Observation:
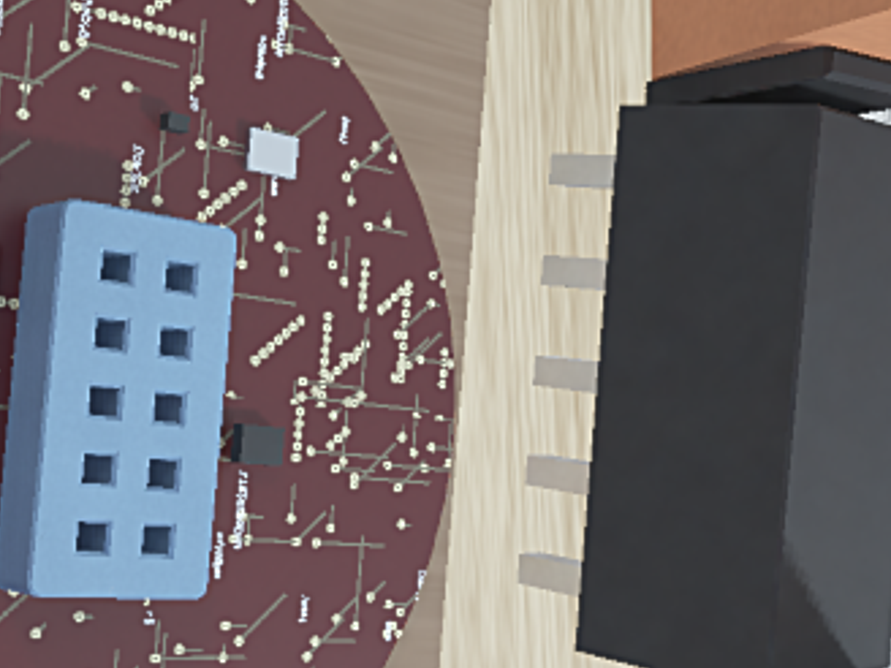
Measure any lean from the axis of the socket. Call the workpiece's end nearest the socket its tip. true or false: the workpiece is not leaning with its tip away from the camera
true
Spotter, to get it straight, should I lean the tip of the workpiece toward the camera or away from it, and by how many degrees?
Away from the camera, 9°
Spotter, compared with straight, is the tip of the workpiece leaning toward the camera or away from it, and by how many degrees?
Toward the camera, 9°
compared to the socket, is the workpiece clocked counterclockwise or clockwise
counterclockwise
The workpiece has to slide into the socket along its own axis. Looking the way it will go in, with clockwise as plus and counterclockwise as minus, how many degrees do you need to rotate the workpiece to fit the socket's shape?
+5°
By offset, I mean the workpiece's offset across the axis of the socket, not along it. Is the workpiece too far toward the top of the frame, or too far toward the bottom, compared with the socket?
Too far toward the top
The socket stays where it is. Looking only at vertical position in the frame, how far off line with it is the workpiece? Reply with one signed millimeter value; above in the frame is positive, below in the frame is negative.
+2.6 mm
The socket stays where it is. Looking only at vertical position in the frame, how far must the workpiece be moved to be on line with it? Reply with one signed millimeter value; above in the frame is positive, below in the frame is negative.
-2.6 mm
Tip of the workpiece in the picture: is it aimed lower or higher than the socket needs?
higher
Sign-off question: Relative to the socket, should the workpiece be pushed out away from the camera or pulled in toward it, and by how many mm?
Out away from the camera, 1.8 mm
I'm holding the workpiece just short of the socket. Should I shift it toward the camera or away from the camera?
I should shift it away from the camera.
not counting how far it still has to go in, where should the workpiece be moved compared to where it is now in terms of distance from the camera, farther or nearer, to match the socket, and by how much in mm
farther, 1.8 mm
